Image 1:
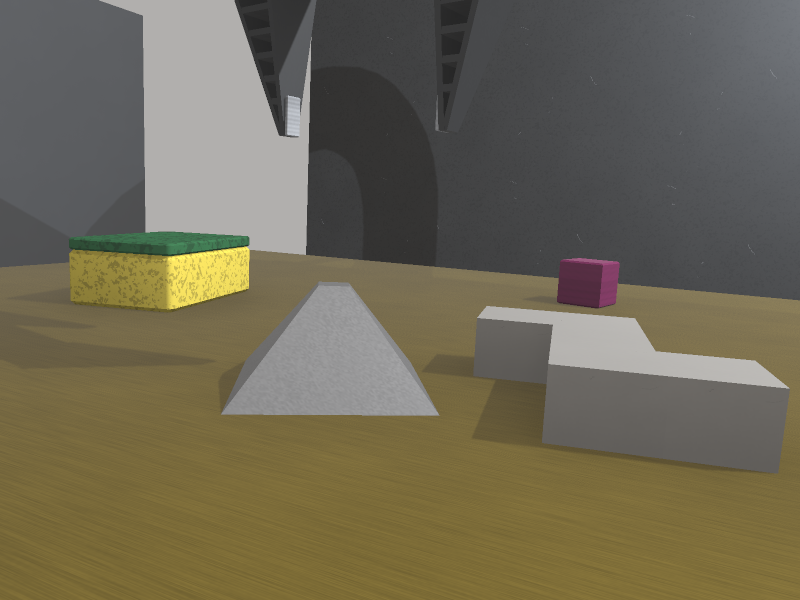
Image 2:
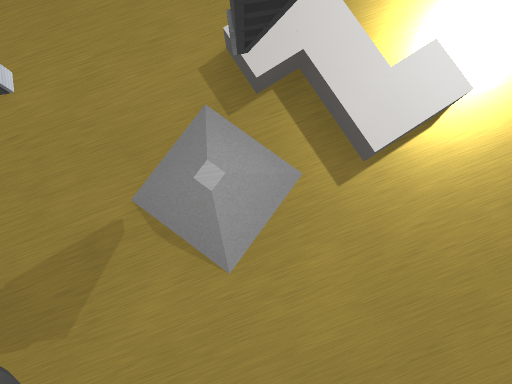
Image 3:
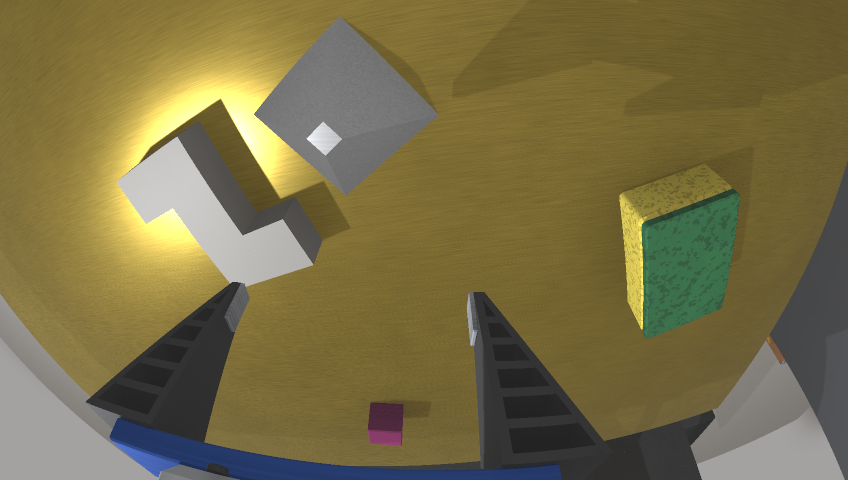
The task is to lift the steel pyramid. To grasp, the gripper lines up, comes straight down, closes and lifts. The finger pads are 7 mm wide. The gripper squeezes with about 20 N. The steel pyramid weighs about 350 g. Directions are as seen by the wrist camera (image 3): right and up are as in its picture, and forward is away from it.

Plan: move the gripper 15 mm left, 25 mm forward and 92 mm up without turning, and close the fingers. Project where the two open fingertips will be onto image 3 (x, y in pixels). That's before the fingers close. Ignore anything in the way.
(255, 52) and (419, 44)

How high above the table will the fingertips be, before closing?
7 mm

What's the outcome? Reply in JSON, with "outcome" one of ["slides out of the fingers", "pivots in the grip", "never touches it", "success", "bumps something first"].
{"outcome": "slides out of the fingers"}

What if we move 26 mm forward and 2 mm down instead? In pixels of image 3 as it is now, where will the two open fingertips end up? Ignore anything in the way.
(277, 286) and (459, 293)

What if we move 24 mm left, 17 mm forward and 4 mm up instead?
(212, 271) and (390, 280)

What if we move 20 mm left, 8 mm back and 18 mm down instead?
(186, 348) and (396, 369)

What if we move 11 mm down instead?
(249, 324) and (467, 335)

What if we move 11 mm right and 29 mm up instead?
(280, 195) and (506, 200)

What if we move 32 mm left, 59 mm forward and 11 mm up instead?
(241, 249) and (379, 254)

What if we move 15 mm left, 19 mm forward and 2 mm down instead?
(235, 287) and (417, 297)

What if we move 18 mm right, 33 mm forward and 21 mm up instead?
(327, 225) and (505, 230)
